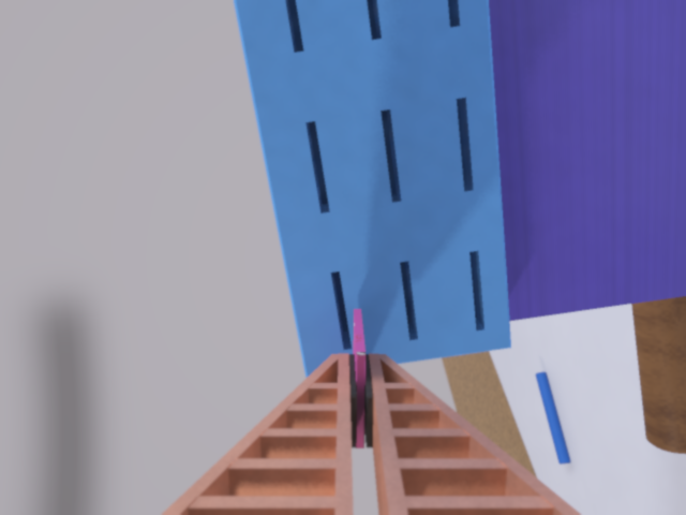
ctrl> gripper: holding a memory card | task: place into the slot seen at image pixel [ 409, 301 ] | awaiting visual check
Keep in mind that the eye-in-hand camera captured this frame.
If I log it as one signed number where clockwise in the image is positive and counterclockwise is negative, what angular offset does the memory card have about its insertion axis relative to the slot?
9°
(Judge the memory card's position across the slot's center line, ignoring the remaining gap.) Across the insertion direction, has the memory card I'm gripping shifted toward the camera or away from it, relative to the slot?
It has shifted away from the camera.
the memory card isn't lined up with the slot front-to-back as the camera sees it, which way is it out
back, away from the camera
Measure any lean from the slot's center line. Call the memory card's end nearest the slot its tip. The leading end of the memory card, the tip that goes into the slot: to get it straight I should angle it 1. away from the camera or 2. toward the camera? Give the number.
2
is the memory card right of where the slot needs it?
no
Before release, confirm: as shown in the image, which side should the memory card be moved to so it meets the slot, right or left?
Right
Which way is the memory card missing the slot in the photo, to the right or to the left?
It's missing it to the left.
